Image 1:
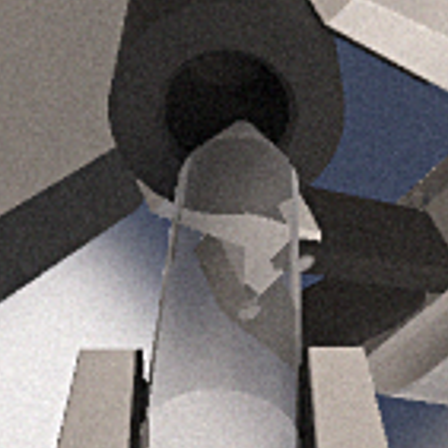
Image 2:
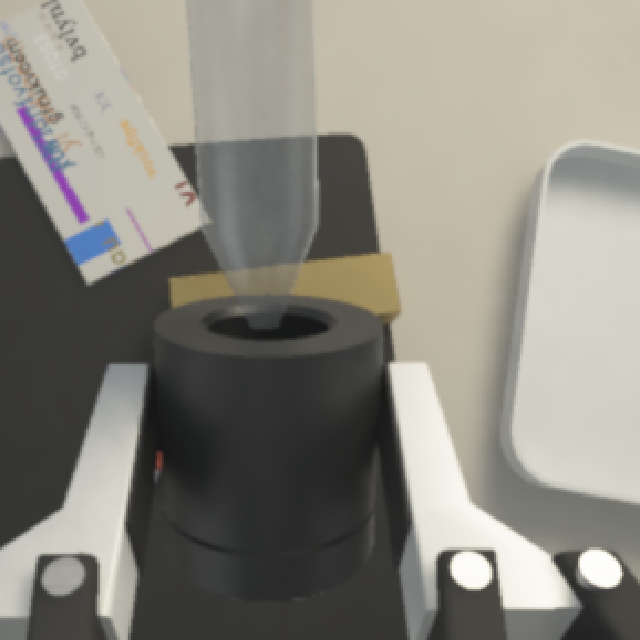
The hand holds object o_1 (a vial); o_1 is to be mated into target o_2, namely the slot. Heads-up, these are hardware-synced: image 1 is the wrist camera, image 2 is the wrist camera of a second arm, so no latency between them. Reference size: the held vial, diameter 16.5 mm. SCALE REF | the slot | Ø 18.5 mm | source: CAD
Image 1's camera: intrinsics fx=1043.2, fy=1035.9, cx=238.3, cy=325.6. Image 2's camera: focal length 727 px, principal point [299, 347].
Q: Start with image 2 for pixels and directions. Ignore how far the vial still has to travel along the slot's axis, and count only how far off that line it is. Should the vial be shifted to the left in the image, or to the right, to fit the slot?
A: It should be shifted to the right.
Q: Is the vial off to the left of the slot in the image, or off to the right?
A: It's off to the left.
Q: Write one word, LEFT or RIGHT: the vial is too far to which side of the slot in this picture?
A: LEFT
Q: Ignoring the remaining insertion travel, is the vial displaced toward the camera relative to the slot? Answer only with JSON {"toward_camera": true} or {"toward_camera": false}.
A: {"toward_camera": true}
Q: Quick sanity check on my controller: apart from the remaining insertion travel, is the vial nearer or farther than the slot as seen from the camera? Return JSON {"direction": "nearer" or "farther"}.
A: {"direction": "nearer"}
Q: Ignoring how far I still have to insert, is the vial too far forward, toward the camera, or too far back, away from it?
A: It's too far forward.
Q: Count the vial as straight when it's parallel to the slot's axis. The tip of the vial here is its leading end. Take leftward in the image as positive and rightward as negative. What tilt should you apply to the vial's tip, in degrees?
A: 2°
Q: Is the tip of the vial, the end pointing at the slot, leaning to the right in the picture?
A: Yes
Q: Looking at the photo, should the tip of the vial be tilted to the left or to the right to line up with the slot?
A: To the left.
